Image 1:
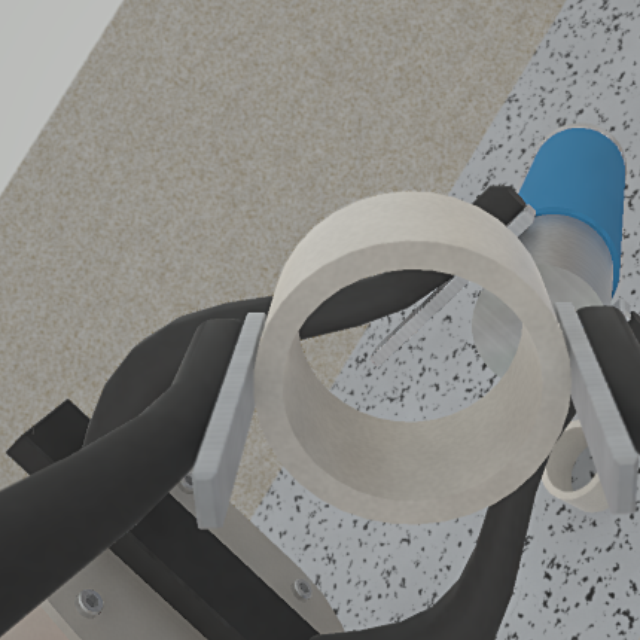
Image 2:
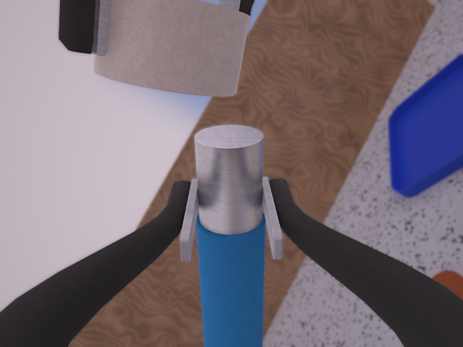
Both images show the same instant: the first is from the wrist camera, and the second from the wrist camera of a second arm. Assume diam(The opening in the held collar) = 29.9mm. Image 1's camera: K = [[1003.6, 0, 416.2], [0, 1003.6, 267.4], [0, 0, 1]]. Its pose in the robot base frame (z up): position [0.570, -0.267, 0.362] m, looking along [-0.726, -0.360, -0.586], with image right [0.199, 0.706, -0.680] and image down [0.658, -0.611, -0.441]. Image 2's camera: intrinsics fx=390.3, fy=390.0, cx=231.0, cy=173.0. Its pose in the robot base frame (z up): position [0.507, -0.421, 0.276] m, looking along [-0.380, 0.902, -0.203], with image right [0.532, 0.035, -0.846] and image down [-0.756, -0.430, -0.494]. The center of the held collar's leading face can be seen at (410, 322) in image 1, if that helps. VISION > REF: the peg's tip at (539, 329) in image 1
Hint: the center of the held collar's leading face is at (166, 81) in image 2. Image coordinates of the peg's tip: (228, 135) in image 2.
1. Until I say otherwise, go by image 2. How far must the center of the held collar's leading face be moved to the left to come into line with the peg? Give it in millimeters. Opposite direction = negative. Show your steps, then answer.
Leading end at (166, 81), peg at (228, 135)
Gap along the axis ≈ 17.3 mm
Pushed straight on, it lands at (172, 144)
Its miss has a component of 57.2 px to the left
Scale that way ≈ 3.53 px/mm
Offset = 57.2 / 3.53 = 16.2 mm
=> -16.2
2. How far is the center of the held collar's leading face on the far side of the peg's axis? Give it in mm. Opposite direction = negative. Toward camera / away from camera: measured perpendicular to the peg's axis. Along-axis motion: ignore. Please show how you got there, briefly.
Image 2: leading end at (166, 81), peg at (228, 135)
Image 1: leading end at (410, 322), peg at (539, 329)
Let g be the gap along the axis, d the offset away from image 2's camera, and s the offset to the right in image 2
s ≈ -16.2 mm
In image 2 it looks 14.2 mm out along the axis: 0.94 g + 0.34 d + 0.03 s = 14.2
In image 1 it looks 3.4 mm out along the axis: 0.38 g - 0.82 d + 0.44 s = 3.4
Solving: g = 17.4 mm, d = -4.8 mm
=> -4.8
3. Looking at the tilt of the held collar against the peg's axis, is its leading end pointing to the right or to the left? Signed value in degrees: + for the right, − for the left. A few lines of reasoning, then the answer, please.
Leading end at (166, 81)
10 mm back along its center line: (171, 41)
If it were straight, that would be at (162, 41)
The difference has a component of 8.2 px to the right
At about 4.05 px/mm, that's 8.2 / 4.05 = 2.0 mm
Its rear end leans asin(2.0 / 10) = 12° that way, so its leading end points to the left
=> -12
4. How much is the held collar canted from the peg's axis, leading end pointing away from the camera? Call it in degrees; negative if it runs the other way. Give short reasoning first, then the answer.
If it were straight, the held collar would be seen about 78° from end-on
It's seen about 84° from end-on
Its rear end leans 84 - 78 = 6° further from the camera, so its leading end points nearer to the camera
=> -6
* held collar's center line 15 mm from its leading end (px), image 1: (412, 374)
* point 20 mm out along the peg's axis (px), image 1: (525, 385)
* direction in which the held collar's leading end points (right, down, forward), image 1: [-0.02, -0.36, 0.93]
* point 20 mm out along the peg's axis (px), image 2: (227, 65)
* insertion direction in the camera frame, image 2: [0.02, 0.90, 0.43]
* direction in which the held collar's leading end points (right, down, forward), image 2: [-0.17, 0.94, 0.31]
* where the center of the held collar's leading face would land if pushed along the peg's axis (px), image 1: (435, 280)
